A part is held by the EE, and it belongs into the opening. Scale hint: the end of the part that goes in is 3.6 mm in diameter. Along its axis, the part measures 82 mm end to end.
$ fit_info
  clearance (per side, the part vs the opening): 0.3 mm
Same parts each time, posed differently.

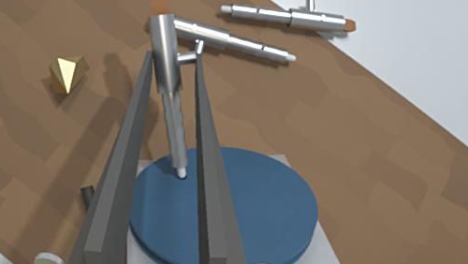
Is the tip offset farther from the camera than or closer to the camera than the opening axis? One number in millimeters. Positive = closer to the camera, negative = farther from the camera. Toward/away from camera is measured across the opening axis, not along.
+1.7

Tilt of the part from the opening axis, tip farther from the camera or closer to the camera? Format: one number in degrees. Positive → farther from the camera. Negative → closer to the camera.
-18

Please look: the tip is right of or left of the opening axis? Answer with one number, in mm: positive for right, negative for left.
-0.1
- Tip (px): [182, 176]

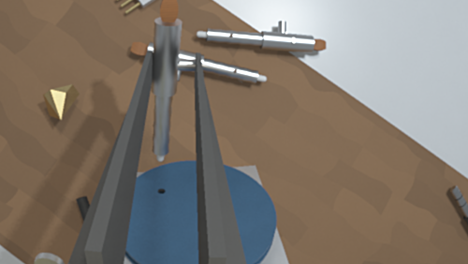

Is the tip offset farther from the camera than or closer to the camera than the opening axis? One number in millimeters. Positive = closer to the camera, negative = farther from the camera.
+1.3

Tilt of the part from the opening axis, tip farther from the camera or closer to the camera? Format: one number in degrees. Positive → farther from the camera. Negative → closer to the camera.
-2

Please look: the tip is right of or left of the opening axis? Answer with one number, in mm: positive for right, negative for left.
-0.1
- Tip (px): [160, 159]

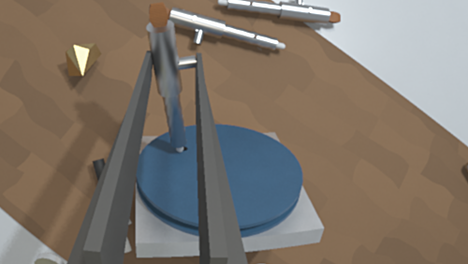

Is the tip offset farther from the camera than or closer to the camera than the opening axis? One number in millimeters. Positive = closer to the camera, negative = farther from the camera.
+3.5

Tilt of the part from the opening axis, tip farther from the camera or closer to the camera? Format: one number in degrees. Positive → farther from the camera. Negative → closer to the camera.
+11

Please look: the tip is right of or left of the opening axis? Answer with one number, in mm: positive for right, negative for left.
-1.8
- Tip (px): [180, 150]

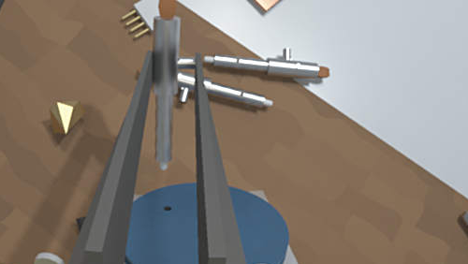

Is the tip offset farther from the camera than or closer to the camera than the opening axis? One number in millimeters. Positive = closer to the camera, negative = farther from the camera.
+2.3

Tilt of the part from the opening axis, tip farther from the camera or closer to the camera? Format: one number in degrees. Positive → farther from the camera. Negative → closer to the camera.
0

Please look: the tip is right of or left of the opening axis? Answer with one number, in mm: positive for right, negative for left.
-2.4
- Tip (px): [163, 168]

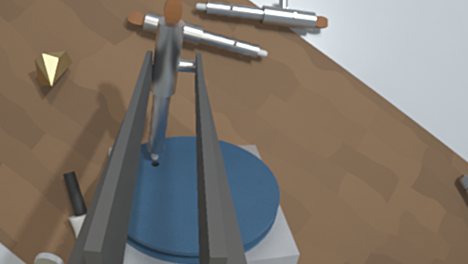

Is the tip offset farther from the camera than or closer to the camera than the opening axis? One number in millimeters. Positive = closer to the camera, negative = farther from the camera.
-2.6

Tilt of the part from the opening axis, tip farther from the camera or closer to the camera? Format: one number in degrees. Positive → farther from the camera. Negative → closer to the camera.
+3

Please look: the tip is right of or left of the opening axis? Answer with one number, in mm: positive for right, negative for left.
-0.4
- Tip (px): [154, 158]

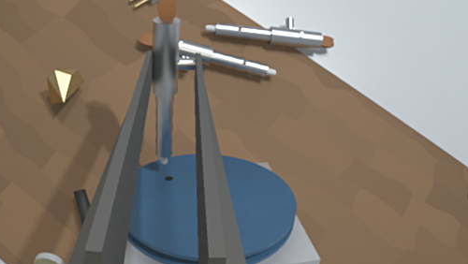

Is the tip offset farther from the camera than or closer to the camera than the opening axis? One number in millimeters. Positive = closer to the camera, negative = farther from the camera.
-4.2

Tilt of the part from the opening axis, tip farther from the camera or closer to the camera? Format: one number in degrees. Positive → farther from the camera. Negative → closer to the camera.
+6

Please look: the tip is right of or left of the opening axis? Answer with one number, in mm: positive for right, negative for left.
-2.4
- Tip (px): [163, 162]

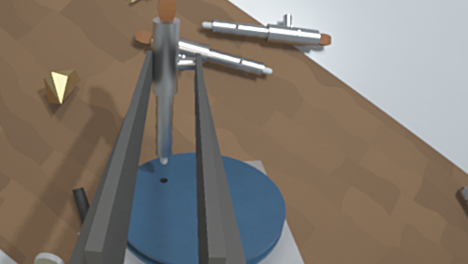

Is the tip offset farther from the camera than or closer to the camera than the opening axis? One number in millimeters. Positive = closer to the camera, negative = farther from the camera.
0.0

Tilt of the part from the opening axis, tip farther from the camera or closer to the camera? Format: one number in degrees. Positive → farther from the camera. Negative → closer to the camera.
0

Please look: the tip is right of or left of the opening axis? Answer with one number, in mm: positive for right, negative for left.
0.0
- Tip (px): [163, 162]

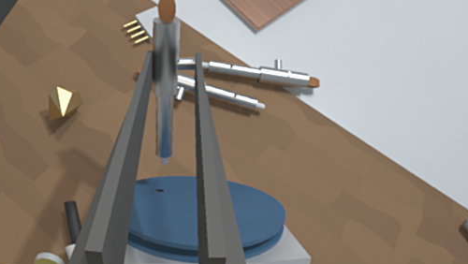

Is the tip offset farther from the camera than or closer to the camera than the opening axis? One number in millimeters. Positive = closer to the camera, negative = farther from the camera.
-0.3

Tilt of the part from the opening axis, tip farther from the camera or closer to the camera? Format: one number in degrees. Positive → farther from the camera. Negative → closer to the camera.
+20

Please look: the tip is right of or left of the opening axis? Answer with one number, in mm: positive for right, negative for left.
+1.1
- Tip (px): [163, 162]
